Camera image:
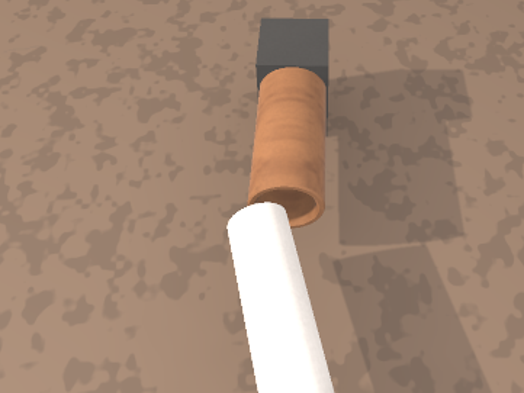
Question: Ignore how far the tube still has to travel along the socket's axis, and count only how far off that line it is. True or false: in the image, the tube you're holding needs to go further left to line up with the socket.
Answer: False
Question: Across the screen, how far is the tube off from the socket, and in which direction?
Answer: 6.5 mm to the left
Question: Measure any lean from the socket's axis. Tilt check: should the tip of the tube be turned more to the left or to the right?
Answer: right
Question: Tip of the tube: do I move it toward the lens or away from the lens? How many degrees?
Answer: Toward the lens, 2°
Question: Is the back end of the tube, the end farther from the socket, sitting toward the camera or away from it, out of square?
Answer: Toward the camera
